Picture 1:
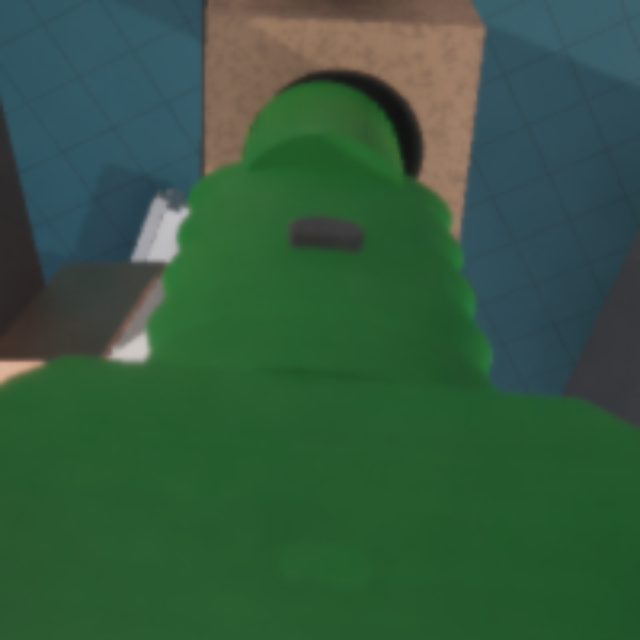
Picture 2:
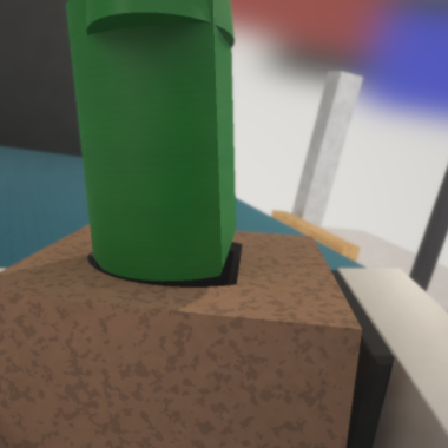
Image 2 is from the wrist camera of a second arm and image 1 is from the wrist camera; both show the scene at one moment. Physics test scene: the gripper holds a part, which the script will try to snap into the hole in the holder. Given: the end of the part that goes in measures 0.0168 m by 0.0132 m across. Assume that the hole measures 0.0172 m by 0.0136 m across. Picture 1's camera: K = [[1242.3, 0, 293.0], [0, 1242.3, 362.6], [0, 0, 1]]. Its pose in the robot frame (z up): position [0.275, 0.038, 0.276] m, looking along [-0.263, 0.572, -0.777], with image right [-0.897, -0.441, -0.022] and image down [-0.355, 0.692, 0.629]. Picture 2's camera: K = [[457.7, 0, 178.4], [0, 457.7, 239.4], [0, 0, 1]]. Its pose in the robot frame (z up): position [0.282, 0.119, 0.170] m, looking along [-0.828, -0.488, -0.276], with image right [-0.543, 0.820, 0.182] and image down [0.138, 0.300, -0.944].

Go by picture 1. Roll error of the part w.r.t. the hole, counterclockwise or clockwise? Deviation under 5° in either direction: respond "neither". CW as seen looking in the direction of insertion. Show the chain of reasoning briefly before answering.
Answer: Across its tip, its midline runs from [247, 151] to [393, 163]
Matched to the hole, that would run from [247, 153] to [393, 161]
So it's rolled about 2° clockwise
Answer: neither

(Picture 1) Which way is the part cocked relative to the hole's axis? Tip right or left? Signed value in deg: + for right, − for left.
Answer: +1

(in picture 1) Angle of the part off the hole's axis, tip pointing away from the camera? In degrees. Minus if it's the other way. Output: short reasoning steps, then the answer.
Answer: Tip at [320, 157]
50 mm back along its center line: [318, 349]
If it were straight, that would be at [341, 402]
The difference has a component of 53.3 px toward the camera
At about 11.83 px/mm, that's 53.3 / 11.83 = 4.5 mm
Its back end leans asin(4.5 / 50) = 5° that way, so its tip points away from the camera
Answer: +5

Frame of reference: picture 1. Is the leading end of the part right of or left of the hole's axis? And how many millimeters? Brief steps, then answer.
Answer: Tip at [320, 157], hole at [337, 153]
Gap along the axis ≈ 0.9 mm
Pushed straight in, it lands at [320, 154]
Its miss has a component of 16.6 px left
Scale that way ≈ 9.2 px/mm
Offset = 16.6 / 9.2 = 1.8 mm
Answer: left, 1.8 mm

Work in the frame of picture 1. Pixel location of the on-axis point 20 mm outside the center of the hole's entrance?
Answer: [345, 229]

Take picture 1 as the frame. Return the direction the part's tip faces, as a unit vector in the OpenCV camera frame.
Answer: [0.02, -0.43, 0.90]

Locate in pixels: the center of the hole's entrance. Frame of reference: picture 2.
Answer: [182, 256]

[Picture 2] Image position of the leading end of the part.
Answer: [181, 252]

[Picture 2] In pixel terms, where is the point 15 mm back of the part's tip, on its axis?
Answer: [171, 90]

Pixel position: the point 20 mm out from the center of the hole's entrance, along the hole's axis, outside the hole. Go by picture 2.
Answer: [190, 45]

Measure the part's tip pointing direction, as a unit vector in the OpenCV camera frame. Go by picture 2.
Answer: [0.06, 0.97, 0.25]

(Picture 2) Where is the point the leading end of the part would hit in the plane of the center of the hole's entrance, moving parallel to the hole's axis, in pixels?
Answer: [180, 261]

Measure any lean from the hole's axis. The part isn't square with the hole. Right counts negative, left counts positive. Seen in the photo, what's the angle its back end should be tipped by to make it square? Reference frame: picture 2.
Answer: -5°

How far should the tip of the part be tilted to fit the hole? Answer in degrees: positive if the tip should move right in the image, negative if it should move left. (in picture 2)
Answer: -5°
